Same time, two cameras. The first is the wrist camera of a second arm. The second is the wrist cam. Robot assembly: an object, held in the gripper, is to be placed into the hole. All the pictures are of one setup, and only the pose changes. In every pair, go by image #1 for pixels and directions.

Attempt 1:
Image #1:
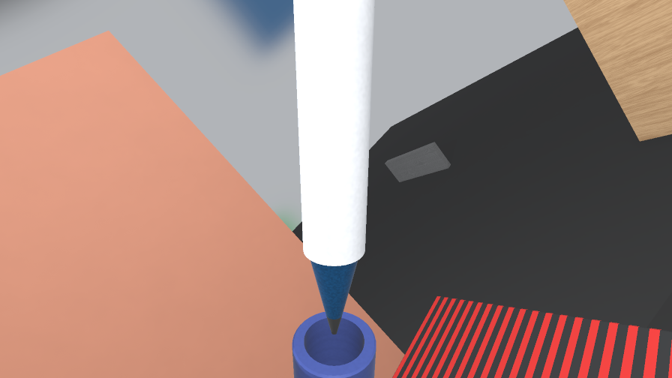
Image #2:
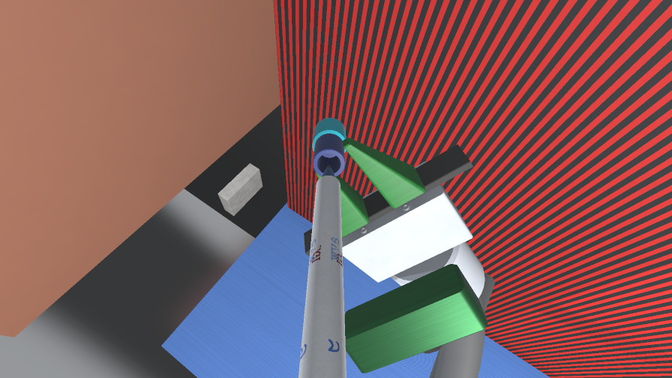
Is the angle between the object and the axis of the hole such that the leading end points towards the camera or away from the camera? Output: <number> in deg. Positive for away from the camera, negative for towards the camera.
0
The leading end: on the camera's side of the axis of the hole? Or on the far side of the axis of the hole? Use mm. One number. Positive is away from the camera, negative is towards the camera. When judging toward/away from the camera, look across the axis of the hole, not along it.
0
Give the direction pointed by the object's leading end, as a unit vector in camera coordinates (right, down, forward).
[0.00, 0.94, 0.35]

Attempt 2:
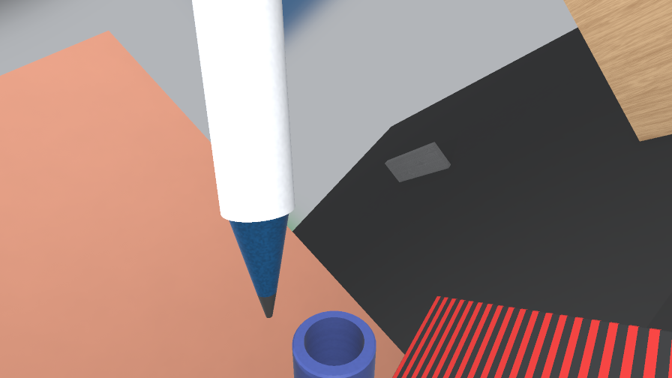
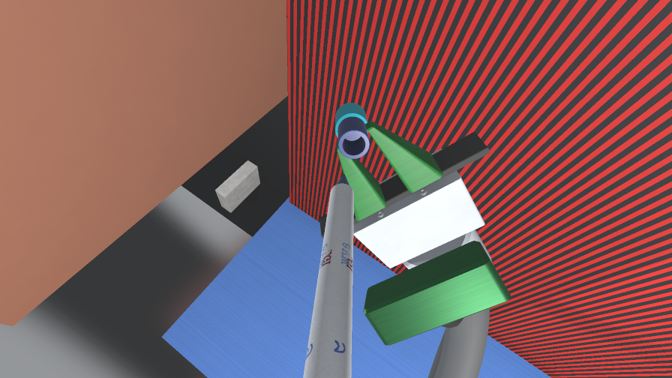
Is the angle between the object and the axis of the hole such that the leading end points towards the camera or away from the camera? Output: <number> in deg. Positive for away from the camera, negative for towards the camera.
-4
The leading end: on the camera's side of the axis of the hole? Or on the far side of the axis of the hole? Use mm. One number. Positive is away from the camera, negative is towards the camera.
-5
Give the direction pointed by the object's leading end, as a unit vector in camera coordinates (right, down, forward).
[0.03, 0.96, 0.28]
